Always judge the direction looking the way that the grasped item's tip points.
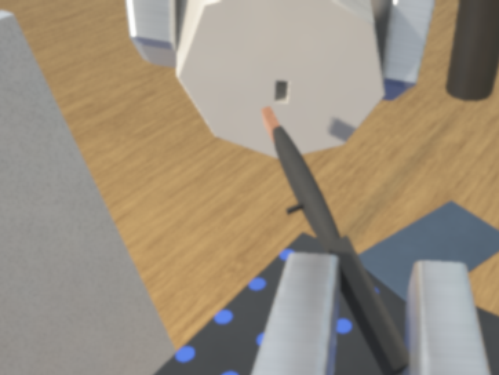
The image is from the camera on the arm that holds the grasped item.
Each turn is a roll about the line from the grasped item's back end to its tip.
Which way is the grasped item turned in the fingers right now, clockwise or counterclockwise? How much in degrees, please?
3° clockwise
